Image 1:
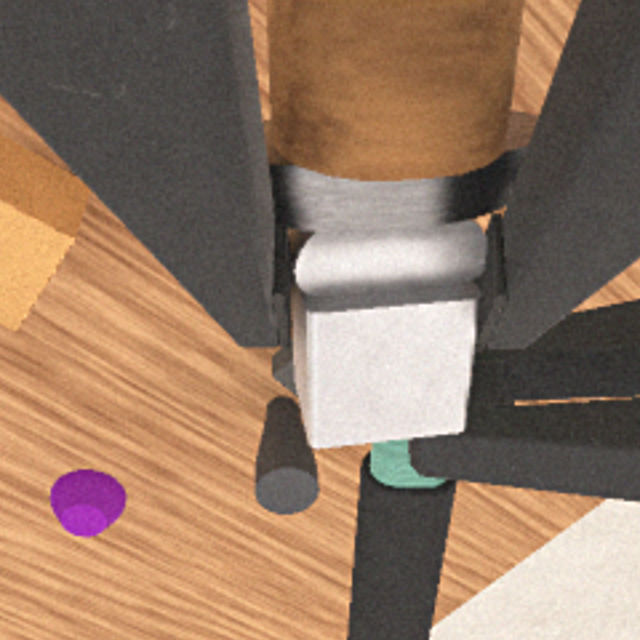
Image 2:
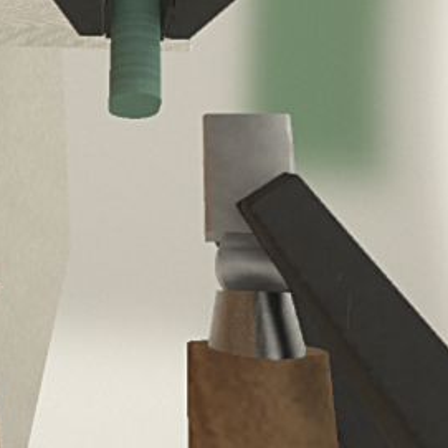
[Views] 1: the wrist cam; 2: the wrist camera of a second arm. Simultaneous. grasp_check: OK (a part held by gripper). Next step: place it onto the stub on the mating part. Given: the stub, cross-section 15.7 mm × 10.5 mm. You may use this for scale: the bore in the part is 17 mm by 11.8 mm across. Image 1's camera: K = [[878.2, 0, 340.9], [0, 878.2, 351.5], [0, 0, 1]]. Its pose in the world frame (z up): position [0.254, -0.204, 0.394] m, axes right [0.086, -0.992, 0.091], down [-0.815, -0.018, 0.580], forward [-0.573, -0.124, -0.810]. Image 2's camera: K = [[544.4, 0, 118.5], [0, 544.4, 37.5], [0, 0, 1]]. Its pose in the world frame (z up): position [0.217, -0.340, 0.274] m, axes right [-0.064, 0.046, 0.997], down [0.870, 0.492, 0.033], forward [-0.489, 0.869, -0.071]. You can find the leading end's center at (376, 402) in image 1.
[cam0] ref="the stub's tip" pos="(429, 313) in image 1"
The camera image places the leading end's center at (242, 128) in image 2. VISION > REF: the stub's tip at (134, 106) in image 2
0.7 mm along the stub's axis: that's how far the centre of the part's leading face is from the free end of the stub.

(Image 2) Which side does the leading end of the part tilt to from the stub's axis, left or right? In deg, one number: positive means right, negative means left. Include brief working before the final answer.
Leading end at (242, 128)
50 mm back along its center line: (257, 397)
If it were straight, that would be at (265, 399)
The difference has a component of 6.9 px left
At about 5.7 px/mm, that's 6.9 / 5.7 = 1.2 mm
Its tail end leans asin(1.2 / 50) = 1° that way, so its leading end points right
Final answer: 1

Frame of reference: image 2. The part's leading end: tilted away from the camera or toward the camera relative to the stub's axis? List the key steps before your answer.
If it were straight, the part would be seen about 73° from end-on
It's seen about 74° from end-on
Its tail end leans 74 - 73 = 1° away from the camera, so its leading end points toward the camera
Final answer: Toward

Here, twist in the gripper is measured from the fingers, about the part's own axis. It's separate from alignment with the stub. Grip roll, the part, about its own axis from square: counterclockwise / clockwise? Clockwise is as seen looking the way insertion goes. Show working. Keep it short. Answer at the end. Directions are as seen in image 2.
Across its leading end, its midline runs from (202, 128) to (283, 128)
Square in the fingers, that would run from (202, 126) to (281, 130)
So it's rolled about 10° counterclockwise
Final answer: Counterclockwise

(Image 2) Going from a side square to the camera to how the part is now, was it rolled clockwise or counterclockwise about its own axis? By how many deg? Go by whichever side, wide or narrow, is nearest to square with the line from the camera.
5° clockwise

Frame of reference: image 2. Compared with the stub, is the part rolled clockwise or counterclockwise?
Counterclockwise

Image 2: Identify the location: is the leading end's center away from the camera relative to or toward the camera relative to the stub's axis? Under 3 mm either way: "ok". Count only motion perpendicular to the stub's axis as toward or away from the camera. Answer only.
Away

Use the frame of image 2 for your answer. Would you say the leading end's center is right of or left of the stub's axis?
Right

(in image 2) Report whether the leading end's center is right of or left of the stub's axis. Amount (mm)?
22.4 mm right
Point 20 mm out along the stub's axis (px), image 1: (442, 209)
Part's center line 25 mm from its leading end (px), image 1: (382, 256)
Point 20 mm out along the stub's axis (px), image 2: (133, 208)
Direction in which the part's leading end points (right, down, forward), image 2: [0.04, -0.91, 0.42]
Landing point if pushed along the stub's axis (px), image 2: (242, 125)
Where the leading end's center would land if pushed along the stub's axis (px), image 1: (376, 406)
